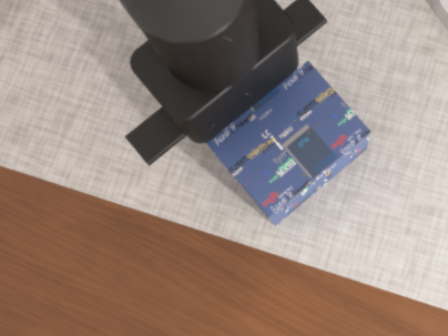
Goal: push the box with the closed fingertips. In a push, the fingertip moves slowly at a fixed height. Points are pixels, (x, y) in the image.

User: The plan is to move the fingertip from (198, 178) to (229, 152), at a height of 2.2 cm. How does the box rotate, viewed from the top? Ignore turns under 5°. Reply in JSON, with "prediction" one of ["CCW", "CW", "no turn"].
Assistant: {"prediction": "CW"}
